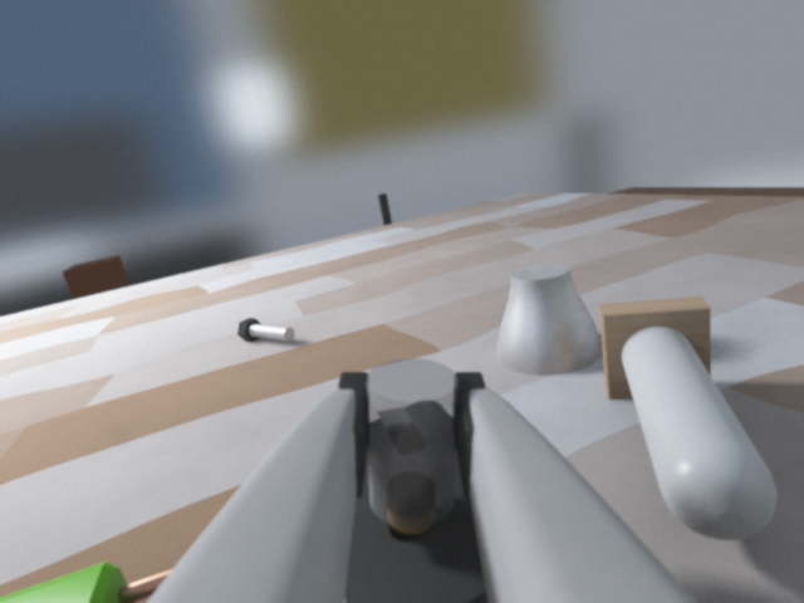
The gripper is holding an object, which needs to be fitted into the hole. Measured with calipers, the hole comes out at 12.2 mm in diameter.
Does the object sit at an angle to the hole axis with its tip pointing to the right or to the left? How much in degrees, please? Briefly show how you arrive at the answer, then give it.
Tip at (411, 517)
30 mm back along its center line: (411, 405)
If it were straight, that would be at (372, 410)
The difference has a component of 38.3 px to the right
At about 4.62 px/mm, that's 38.3 / 4.62 = 8.3 mm
Its back end leans asin(8.3 / 30) = 16° that way, so its tip points to the left
Final answer: 16 deg left
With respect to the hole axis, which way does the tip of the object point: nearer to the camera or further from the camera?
further
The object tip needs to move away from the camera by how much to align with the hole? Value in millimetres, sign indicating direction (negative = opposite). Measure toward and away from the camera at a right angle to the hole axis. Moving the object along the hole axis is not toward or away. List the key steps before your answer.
Tip at (411, 517), hole at (412, 521)
Gap along the axis ≈ 1.6 mm
Pushed straight in, it lands at (412, 522)
Its miss has a component of 0.8 px nearer to the camera
Scale that way ≈ 2.96 px/mm
Offset = 0.8 / 2.96 = 0.3 mm
Final answer: 0.3
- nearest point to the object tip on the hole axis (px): (411, 516)
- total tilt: 17 deg
